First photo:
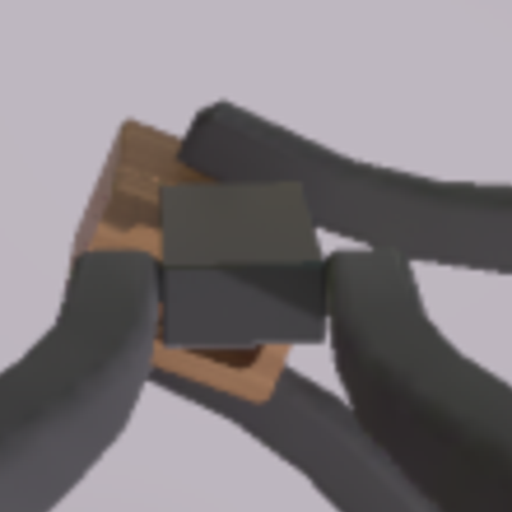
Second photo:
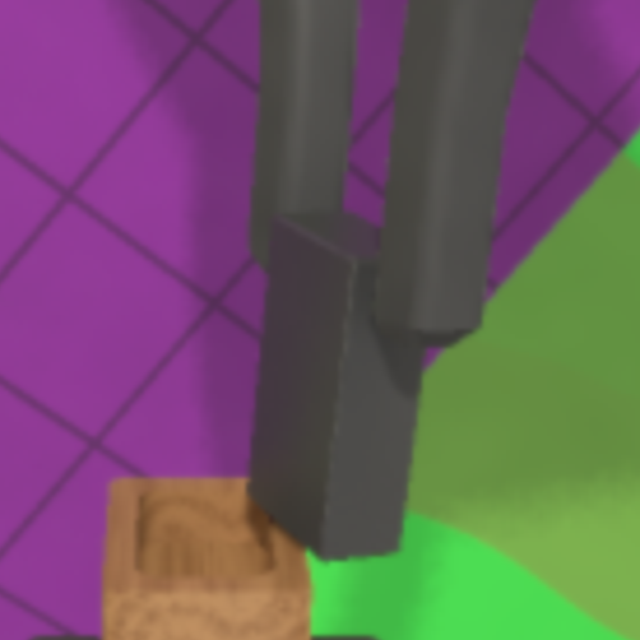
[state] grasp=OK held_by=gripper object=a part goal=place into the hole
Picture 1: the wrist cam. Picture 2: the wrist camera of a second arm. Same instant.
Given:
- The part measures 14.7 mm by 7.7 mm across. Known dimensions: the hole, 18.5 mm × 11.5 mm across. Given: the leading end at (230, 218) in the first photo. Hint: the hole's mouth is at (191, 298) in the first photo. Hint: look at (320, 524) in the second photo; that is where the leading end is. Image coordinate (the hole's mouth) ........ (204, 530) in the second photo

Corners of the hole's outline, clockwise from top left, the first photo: (129, 219), (293, 281), (251, 375), (88, 315)
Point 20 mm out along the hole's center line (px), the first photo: (189, 386)
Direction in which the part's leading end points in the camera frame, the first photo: [-0.08, -0.18, 0.98]
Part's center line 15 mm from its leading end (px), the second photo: (338, 360)
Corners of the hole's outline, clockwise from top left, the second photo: (139, 489), (265, 488), (277, 576), (135, 577)
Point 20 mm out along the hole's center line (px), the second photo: (205, 308)
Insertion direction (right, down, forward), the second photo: [0.00, 0.94, 0.33]
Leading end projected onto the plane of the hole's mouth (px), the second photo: (320, 531)
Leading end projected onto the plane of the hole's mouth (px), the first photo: (230, 216)
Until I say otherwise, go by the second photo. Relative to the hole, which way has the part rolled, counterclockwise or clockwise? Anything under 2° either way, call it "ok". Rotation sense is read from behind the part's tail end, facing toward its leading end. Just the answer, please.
Counterclockwise
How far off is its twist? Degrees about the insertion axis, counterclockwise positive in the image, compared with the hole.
+23
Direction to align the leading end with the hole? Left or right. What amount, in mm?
10.0 mm left
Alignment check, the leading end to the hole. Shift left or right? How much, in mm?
10.0 mm left
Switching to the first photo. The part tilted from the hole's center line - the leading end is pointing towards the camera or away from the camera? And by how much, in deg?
4° away
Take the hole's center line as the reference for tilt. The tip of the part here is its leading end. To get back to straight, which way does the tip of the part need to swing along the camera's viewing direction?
Toward the camera
